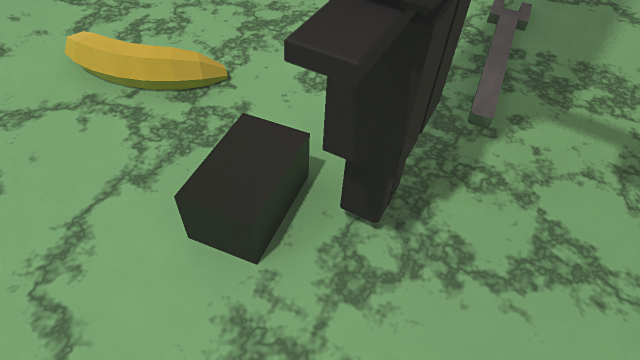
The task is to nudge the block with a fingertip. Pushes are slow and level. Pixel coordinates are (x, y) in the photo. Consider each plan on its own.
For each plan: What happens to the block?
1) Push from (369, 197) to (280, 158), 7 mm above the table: It slides, and turns counterclockwise by about 35° (seen from above).
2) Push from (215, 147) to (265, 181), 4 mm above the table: It slides, and turns clockwise by about 20° (seen from above).
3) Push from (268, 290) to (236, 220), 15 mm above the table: It slides, and turns clockwise by about 25° (seen from above).
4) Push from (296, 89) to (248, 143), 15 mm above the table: It slides, and turns counterclockwise by about 10° (seen from above).
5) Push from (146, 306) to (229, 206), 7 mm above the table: It slides, and turns clockwise by about 10° (seen from above).
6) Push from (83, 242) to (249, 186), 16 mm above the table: It slides, and turns counterclockwise by about 15° (seen from above).
